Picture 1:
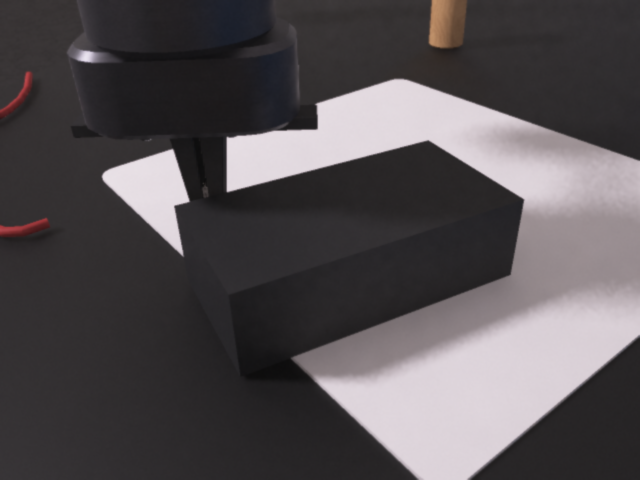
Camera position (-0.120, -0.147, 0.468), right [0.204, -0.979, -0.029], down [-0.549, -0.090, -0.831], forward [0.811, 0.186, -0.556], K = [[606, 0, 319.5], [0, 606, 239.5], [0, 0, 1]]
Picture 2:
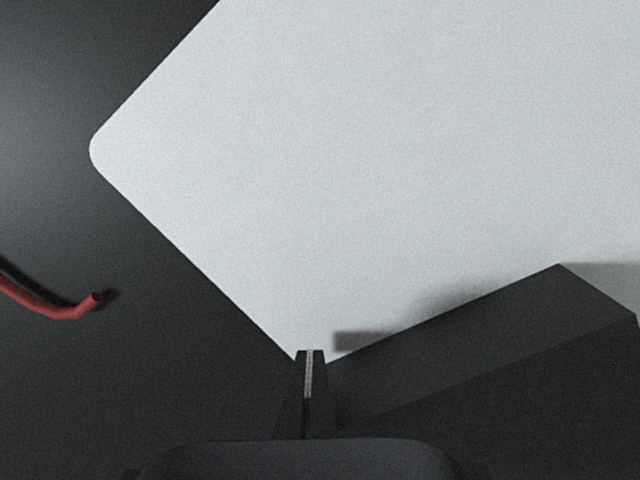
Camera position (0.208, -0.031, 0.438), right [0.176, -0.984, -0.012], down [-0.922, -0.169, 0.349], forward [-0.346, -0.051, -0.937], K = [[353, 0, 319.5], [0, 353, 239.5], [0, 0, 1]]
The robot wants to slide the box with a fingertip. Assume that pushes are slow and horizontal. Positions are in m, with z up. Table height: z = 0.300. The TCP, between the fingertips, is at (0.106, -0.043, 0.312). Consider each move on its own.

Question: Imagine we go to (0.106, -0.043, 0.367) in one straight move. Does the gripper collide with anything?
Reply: No.

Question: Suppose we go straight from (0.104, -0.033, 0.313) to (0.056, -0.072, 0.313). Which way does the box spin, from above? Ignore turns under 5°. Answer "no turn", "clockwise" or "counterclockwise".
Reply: counterclockwise

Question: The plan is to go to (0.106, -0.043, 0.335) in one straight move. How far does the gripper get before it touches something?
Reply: All the way

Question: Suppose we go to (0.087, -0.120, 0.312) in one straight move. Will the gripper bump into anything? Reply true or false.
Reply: true

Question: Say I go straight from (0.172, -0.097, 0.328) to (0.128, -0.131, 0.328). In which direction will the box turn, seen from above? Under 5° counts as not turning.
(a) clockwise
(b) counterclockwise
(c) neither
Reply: a

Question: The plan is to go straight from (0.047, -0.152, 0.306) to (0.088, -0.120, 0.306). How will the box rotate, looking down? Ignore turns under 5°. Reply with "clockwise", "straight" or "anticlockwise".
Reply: straight
